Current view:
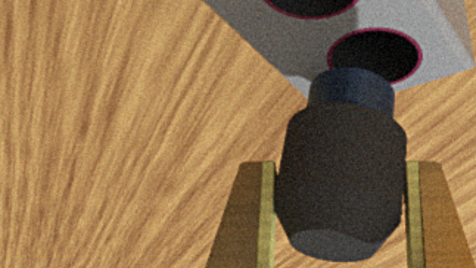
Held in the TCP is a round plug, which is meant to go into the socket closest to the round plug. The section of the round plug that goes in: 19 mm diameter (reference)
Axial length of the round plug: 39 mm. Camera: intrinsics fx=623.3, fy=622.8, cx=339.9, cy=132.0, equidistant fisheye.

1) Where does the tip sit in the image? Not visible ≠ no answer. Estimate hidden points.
(353, 83)

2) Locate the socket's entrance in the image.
(374, 59)

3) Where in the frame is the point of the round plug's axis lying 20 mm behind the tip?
(343, 162)

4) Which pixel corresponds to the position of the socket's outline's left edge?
(330, 60)

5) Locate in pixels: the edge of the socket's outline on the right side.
(418, 57)

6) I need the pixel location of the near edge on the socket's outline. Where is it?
(374, 30)

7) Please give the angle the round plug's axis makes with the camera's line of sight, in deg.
54

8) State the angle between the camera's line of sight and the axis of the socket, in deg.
52

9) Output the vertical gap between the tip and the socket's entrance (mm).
3.5

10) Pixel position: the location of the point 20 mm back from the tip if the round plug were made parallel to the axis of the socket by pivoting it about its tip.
(355, 162)

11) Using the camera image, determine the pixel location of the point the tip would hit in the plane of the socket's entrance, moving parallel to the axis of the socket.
(353, 71)

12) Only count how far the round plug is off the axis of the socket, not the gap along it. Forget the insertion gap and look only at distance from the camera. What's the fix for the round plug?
Move it toward the camera.

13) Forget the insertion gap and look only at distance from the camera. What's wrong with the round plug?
Too far from the camera.

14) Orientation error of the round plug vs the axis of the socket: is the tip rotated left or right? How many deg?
7° right

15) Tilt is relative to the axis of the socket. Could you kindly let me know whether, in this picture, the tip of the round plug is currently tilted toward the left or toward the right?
The tip is tilted toward the right.
